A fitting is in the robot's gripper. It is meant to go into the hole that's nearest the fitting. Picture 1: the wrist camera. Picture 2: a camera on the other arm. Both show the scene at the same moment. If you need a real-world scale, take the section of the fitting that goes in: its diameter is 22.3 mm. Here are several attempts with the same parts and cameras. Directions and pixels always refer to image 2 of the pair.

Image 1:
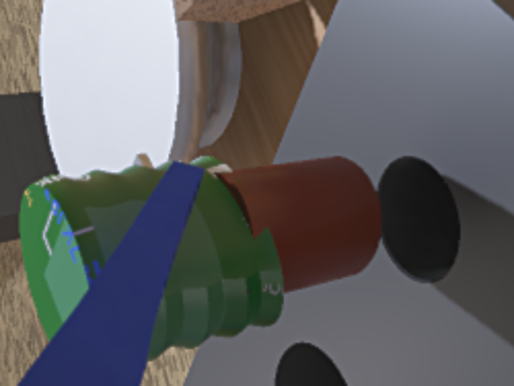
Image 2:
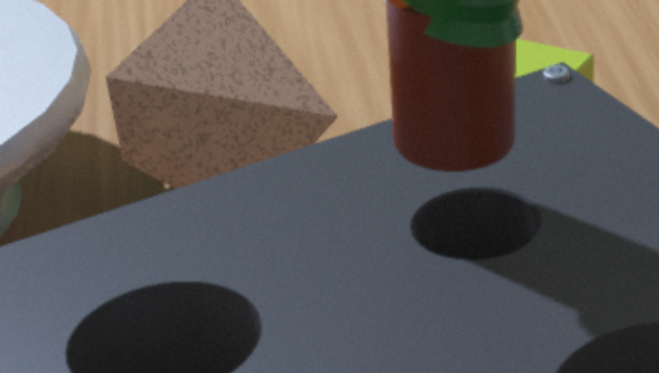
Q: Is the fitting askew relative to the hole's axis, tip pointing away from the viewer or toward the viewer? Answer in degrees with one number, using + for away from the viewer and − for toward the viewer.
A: -2

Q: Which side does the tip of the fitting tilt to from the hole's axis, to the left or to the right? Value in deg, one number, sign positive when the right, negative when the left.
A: -3

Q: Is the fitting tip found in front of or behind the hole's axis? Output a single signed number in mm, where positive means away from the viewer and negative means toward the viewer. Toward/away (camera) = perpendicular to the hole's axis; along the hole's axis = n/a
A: +4.7
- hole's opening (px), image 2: [476, 222]

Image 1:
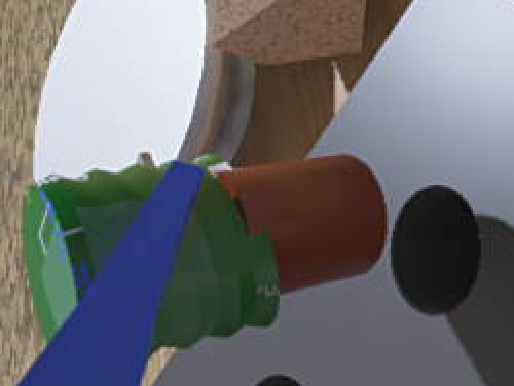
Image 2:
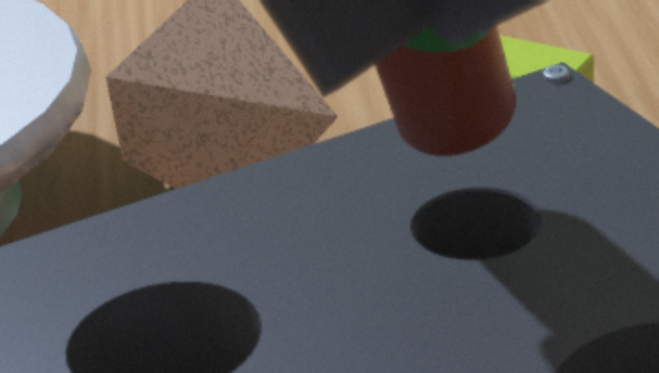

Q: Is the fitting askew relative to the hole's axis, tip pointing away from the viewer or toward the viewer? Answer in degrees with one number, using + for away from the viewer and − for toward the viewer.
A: +11

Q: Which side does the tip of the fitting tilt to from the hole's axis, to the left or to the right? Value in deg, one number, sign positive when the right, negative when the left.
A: +11

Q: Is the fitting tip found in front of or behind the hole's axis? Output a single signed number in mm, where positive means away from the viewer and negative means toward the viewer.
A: +6.1
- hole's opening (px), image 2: [476, 222]

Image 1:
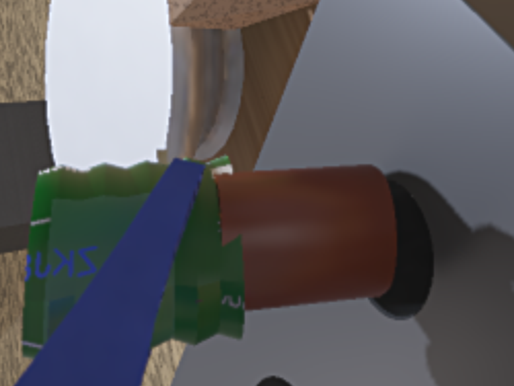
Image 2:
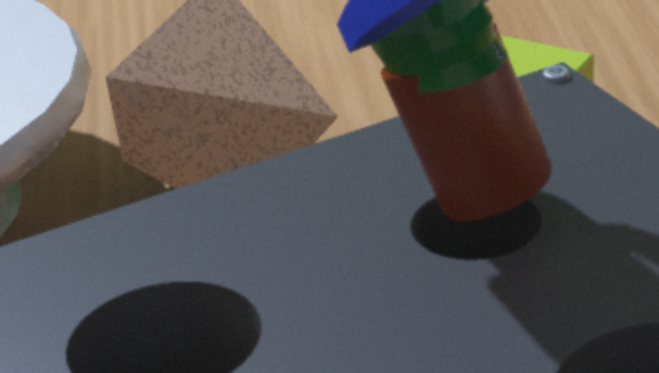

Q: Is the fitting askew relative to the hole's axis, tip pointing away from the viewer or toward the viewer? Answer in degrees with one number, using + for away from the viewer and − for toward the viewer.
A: -10

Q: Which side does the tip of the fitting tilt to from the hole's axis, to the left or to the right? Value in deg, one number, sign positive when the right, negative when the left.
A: +19

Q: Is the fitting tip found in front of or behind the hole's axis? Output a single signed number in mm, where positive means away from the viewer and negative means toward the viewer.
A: +3.1
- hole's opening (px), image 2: [476, 222]
